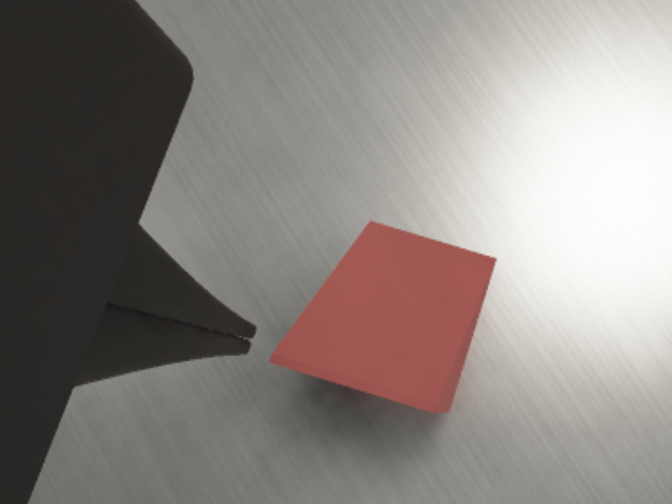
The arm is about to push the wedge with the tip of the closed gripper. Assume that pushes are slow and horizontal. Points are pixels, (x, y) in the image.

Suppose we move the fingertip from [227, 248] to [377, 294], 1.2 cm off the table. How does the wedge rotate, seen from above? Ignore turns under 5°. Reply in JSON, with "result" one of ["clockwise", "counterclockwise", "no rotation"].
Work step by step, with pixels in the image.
In the image, it goes mostly right.
The center of mass is at [394, 331].
The push's line passes above the center of mass.
Pushing right, above the center of mass, turns it clockwise.
Answer: {"result": "clockwise"}
